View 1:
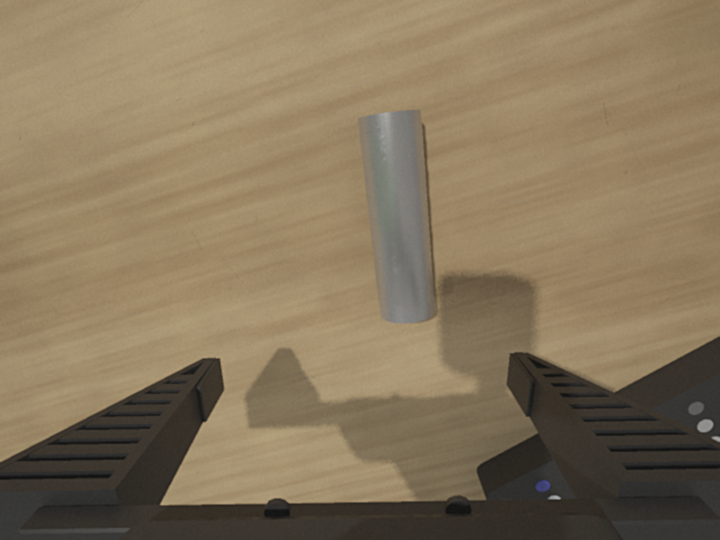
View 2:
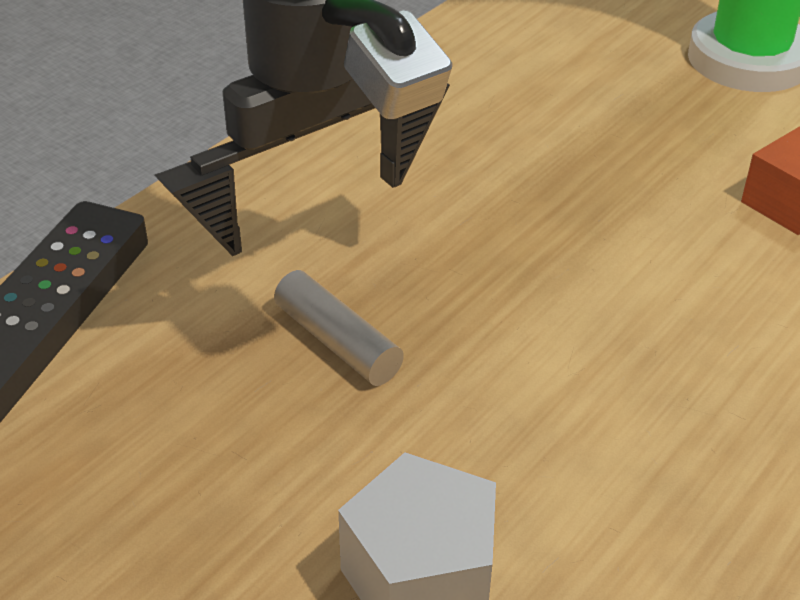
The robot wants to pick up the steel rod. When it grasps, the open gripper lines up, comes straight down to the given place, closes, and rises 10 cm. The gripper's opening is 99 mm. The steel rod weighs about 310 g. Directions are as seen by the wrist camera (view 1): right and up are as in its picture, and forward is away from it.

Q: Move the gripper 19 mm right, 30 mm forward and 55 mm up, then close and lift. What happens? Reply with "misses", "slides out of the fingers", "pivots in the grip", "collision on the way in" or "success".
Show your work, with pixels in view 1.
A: Open fingertips: (292, 225) and (526, 221)
Their height above the table: 11 mm
Way in: clear.
The fingers overlap it by 13 mm from their tips.
Width at the pads: 25 mm
Once gripped, the pads press on it head-on.
Weight: about 310 g
Center of mass: (398, 220), 2 mm horizontally from the middle of where it's gripped
The pads can hold that.
Answer: success

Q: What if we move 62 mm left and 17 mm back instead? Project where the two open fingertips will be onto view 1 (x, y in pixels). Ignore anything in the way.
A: (0, 388) and (325, 383)

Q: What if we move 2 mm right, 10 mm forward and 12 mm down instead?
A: (237, 397) and (503, 393)

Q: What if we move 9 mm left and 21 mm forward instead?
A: (217, 359) and (465, 355)

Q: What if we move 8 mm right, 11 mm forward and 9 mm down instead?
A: (254, 388) and (517, 384)
